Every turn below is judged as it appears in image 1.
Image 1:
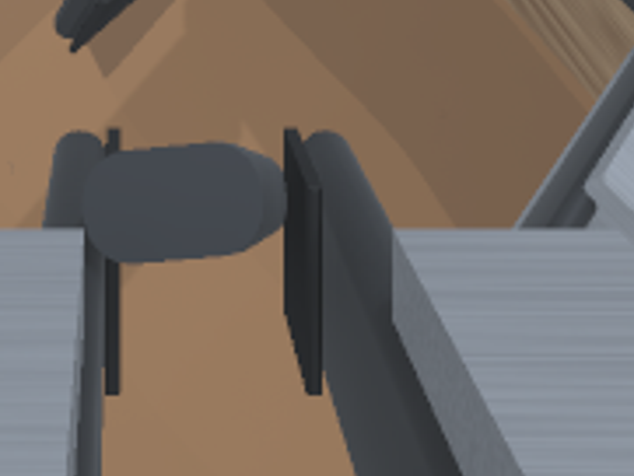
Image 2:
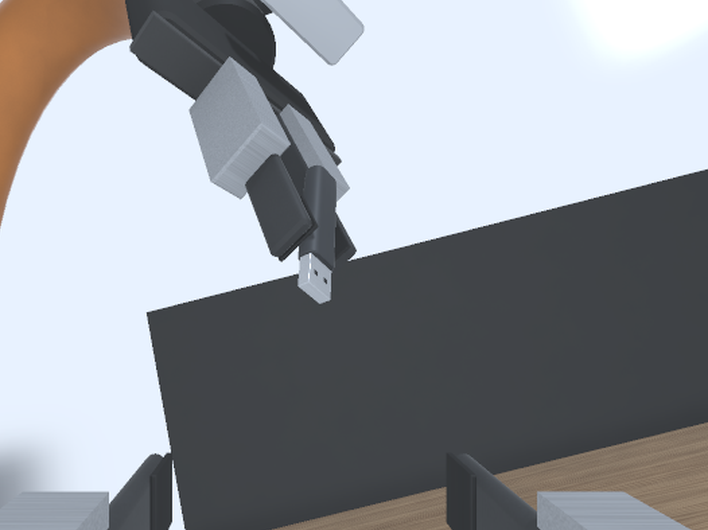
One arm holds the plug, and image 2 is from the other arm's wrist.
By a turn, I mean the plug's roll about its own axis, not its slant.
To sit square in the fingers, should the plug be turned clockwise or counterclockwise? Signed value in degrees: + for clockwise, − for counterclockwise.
5
